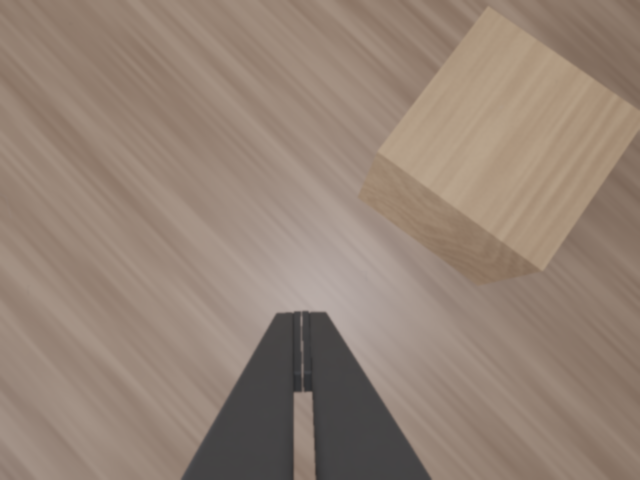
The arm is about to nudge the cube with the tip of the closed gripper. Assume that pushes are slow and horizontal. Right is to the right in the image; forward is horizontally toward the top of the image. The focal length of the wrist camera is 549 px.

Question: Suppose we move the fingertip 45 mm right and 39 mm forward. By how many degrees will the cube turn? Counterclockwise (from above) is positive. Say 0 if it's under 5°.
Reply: 0

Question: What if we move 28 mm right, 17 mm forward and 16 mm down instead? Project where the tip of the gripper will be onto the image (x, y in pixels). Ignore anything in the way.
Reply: (386, 267)
